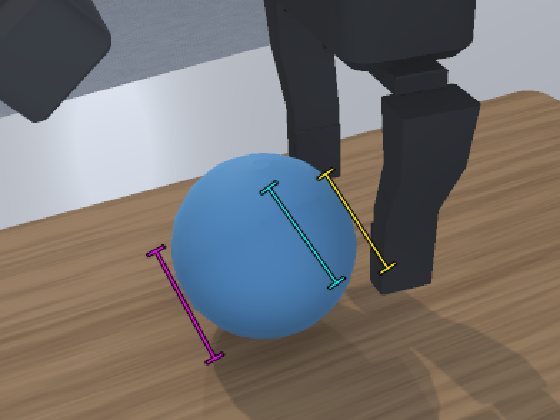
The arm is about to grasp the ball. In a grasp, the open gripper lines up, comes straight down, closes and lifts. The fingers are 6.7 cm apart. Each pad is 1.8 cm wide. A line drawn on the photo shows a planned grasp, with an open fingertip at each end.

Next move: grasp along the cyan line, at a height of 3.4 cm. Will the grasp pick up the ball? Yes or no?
Yes
